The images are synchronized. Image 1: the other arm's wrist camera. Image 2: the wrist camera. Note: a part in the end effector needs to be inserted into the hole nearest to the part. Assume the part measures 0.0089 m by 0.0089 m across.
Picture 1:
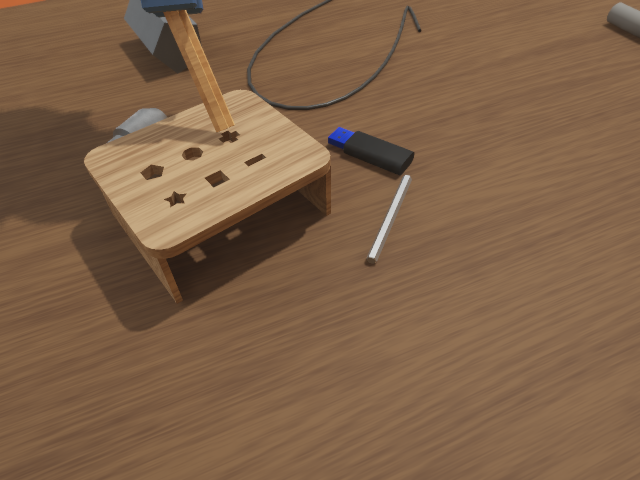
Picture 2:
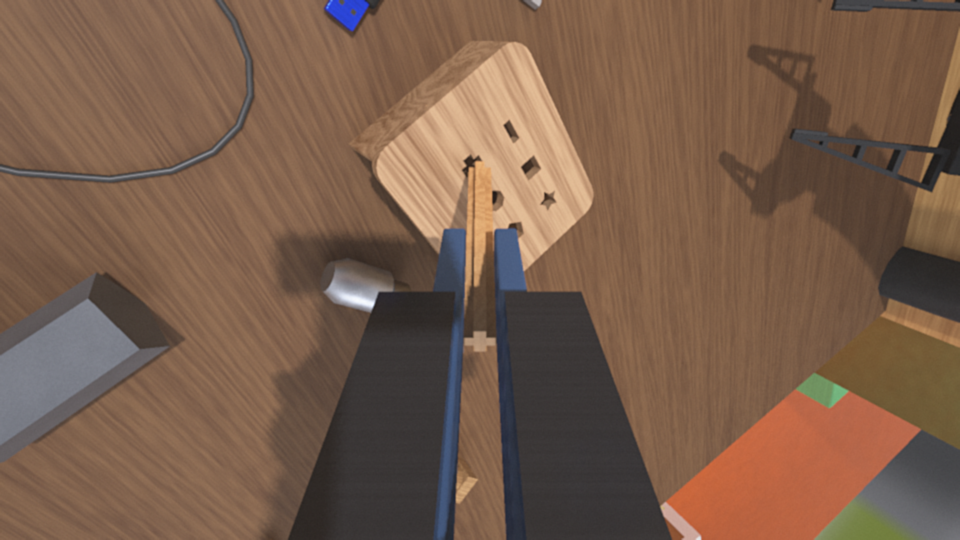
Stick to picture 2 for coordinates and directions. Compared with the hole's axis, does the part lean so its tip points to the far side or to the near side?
Far side
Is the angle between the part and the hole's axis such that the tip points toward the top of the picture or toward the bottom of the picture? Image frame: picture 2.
Up
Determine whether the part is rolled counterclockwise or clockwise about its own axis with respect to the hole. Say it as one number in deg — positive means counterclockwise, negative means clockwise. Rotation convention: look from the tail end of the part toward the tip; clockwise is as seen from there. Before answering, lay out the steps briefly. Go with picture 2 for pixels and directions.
Across its tip, its midline runs from [468, 170] to [491, 170]
Matched to the hole, that would run from [470, 175] to [489, 166]
So it's rolled about 29° clockwise
Final answer: -29
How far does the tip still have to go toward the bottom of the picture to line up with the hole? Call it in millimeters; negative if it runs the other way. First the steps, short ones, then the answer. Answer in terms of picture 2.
Tip at [480, 170], hole at [472, 166]
Gap along the axis ≈ 5.1 mm
Pushed straight in, it lands at [473, 168]
Its miss has a component of 1.2 px toward the bottom of the picture
Scale that way ≈ 2.46 px/mm
Offset = 1.2 / 2.46 = 0.5 mm
Final answer: -0.5
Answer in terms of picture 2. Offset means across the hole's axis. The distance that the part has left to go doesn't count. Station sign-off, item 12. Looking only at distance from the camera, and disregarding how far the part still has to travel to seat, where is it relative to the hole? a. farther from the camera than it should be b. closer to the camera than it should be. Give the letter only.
a
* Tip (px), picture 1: [225, 128]
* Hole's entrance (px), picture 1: [229, 136]
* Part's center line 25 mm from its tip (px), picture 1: [202, 75]
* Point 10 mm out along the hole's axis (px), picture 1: [225, 118]
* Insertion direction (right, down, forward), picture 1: [0.02, 0.66, 0.75]
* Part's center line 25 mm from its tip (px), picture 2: [480, 207]
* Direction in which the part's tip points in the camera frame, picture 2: [0.00, -0.68, 0.73]
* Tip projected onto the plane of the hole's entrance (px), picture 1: [227, 137]
